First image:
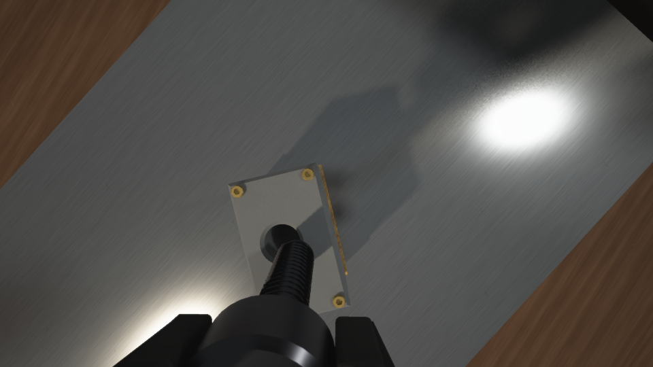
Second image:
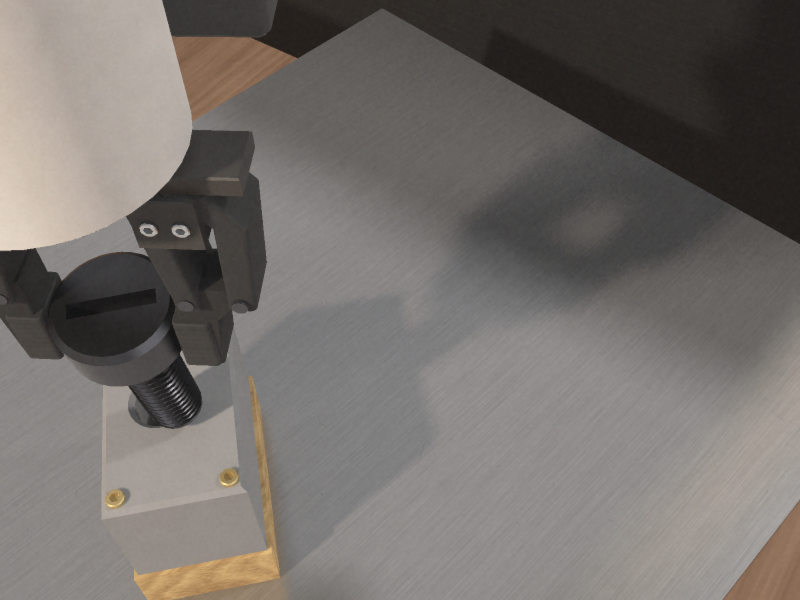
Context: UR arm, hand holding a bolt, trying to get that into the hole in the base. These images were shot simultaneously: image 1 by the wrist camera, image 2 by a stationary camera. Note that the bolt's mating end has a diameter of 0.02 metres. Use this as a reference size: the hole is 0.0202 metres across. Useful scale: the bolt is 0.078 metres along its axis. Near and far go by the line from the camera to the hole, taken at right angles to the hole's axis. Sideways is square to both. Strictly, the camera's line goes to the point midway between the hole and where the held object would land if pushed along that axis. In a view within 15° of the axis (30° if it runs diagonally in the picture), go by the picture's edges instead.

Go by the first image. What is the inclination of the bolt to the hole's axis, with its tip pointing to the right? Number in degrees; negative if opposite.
-5
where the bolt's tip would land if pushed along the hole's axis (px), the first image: (297, 253)
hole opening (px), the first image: (281, 243)
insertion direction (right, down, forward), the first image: [0.00, 0.00, 1.00]
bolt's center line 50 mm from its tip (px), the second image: (138, 345)
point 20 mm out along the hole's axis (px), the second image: (147, 370)
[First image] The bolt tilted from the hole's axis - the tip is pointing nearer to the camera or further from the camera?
nearer
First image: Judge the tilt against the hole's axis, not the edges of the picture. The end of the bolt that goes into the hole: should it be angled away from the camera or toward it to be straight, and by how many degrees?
Away from the camera, 8°
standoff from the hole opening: 6 mm
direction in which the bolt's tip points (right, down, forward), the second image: [0.02, 0.48, 0.88]
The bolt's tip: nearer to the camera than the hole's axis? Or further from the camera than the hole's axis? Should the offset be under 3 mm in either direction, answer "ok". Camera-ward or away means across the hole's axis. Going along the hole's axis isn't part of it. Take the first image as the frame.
ok
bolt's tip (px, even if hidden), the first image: (295, 256)
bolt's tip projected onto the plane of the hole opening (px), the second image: (180, 413)
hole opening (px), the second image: (160, 400)
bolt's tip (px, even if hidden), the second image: (176, 404)
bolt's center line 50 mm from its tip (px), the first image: (277, 325)
